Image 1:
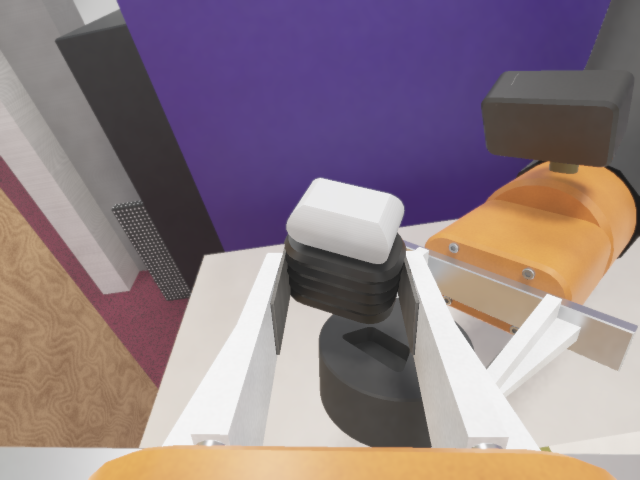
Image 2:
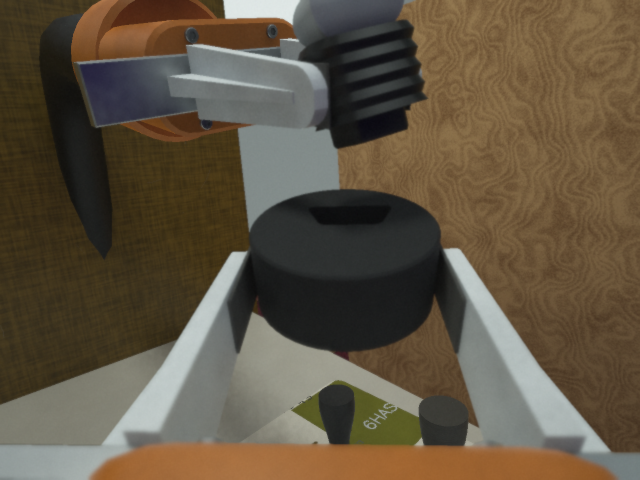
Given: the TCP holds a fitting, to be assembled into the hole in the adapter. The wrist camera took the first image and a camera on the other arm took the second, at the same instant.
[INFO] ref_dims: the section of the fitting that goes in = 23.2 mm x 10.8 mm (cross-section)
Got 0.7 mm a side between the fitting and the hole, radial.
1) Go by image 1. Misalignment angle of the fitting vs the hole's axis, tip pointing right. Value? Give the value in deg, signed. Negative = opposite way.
-3
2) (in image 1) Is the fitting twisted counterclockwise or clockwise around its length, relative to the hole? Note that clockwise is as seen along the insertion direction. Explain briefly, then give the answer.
Across its tip, its midline runs from (309, 290) to (374, 310)
Matched to the hole, that would run from (317, 281) to (367, 321)
So it's rolled about 24° counterclockwise
So: counterclockwise
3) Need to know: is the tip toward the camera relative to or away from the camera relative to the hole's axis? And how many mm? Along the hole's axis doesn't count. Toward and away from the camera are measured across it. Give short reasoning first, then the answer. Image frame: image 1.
Image 1: tip at (341, 300), hole at (379, 345)
Image 2: tip at (376, 137), hole at (349, 214)
Let g be the gap along the axis, d the offset away from image 1's camera, and s the offset to the right in image 1
s ≈ -12.6 mm
In image 1 it looks 12.3 mm out along the axis: 0.76 g + 0.65 d + 0.04 s = 12.3
In image 2 it looks 21.9 mm out along the axis: 0.9 g - 0.33 d - 0.28 s = 21.9
Solving: g = 19.3 mm, d = -2.9 mm
So: toward, 2.9 mm
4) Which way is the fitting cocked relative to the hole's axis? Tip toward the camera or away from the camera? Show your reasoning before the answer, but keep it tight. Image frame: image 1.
If it were straight, the fitting would be seen about 55° from end-on
It's seen about 37° from end-on
Its tail end leans 55 - 37 = 18° toward the camera, so its tip points away from the camera
So: away
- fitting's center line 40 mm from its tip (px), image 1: (347, 200)
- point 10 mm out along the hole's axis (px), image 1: (381, 321)
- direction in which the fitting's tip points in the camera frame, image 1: [0.00, 0.71, 0.71]
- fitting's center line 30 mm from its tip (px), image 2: (350, 25)
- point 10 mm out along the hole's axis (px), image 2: (349, 182)
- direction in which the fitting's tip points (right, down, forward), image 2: [0.27, 0.93, 0.26]
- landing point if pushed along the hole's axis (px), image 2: (375, 199)
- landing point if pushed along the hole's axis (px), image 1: (341, 348)
